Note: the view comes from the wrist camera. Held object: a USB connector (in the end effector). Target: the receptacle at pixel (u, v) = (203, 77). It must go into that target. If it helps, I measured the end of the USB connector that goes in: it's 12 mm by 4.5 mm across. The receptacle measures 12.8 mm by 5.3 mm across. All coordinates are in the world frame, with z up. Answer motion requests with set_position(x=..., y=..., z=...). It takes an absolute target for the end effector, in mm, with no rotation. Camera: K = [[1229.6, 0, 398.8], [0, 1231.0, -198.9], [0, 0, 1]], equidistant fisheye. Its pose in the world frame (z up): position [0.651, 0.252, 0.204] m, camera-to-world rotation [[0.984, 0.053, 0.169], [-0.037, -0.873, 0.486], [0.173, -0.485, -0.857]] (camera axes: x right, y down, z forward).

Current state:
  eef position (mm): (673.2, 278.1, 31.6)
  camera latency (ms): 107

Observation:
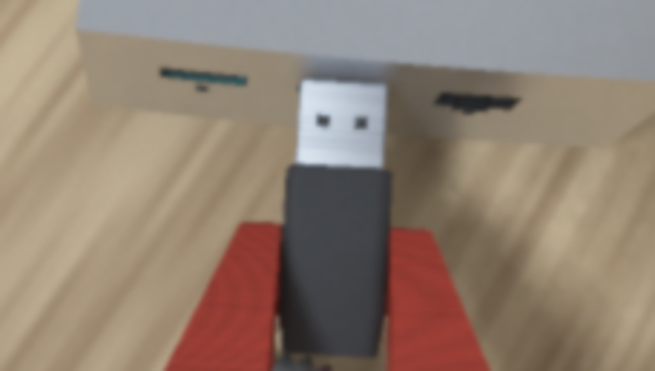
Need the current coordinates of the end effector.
(673.2, 278.1, 31.6)
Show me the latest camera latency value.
107 ms
